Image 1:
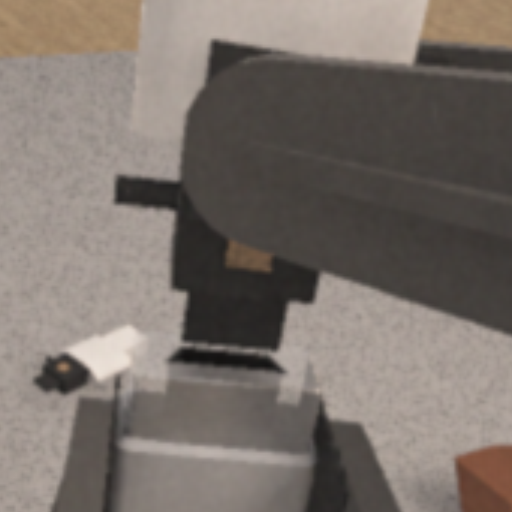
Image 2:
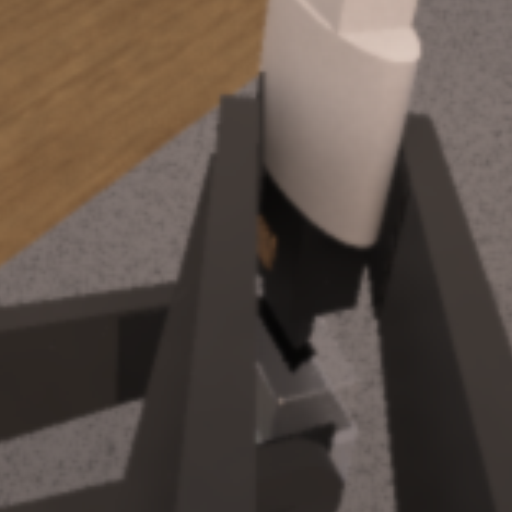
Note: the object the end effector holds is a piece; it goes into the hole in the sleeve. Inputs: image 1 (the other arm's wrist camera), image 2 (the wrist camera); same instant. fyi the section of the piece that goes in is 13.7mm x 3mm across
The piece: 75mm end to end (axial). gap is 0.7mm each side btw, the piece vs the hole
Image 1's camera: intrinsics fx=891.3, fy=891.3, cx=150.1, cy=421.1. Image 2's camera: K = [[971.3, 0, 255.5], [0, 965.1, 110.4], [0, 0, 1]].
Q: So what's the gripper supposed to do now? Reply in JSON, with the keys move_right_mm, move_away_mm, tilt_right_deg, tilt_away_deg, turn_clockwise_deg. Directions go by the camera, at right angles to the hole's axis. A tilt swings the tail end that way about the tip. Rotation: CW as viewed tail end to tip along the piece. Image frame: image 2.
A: {"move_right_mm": -0.1, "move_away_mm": 0.1, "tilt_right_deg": 0, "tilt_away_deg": 0, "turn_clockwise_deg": 0}
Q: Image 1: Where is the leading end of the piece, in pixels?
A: [229, 342]
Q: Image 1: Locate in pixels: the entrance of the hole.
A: [225, 358]
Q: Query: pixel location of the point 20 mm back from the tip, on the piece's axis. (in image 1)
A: [252, 202]
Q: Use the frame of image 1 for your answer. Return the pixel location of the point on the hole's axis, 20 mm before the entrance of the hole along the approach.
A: [247, 220]
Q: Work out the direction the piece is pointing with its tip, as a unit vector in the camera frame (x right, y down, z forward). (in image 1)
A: [-0.10, 0.85, 0.52]
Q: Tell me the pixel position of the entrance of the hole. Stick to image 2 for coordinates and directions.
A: [283, 328]
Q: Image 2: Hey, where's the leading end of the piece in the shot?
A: [286, 317]
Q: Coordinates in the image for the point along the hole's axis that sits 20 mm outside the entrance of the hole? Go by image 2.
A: [302, 226]
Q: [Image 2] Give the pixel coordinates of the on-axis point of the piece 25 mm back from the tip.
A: [309, 185]
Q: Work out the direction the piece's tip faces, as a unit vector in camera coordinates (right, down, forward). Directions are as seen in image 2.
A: [-0.11, 0.84, 0.53]
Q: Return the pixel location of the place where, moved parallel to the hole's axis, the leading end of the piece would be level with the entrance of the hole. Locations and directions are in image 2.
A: [284, 328]
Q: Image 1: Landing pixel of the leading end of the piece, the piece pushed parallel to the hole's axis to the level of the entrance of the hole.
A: [226, 358]
